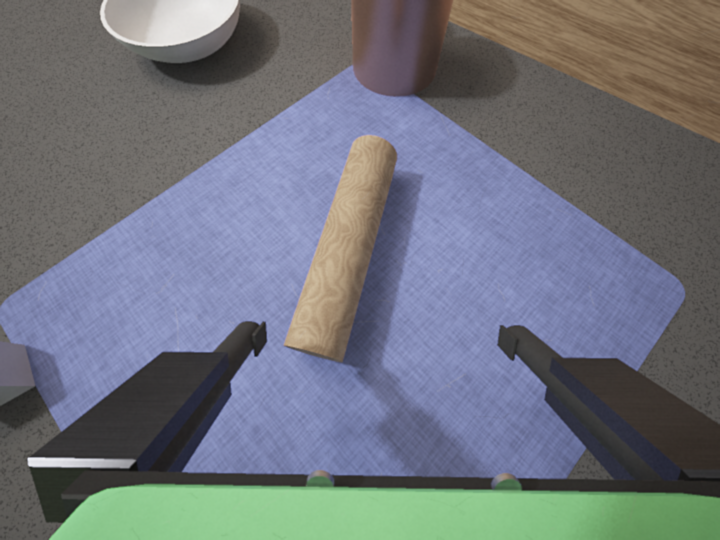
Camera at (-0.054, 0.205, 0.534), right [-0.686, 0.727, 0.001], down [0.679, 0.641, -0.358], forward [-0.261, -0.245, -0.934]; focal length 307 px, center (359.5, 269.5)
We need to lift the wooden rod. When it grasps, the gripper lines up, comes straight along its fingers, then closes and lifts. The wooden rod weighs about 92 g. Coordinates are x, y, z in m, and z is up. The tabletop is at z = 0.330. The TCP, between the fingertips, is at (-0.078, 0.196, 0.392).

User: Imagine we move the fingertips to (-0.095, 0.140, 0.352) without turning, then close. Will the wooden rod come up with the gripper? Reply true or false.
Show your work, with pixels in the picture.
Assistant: Open fingertips: (246, 261) and (412, 263)
Their height above the table: 0.022 m
Way in: clear.
The fingers overlap it by 0.020 m from their tips.
Width at the pads: 0.037 m
Once gripped, the pads press on it about 20° from head-on.
Weight: about 92 g
Center of mass: (347, 241)
The pads can hold that.
Answer: true
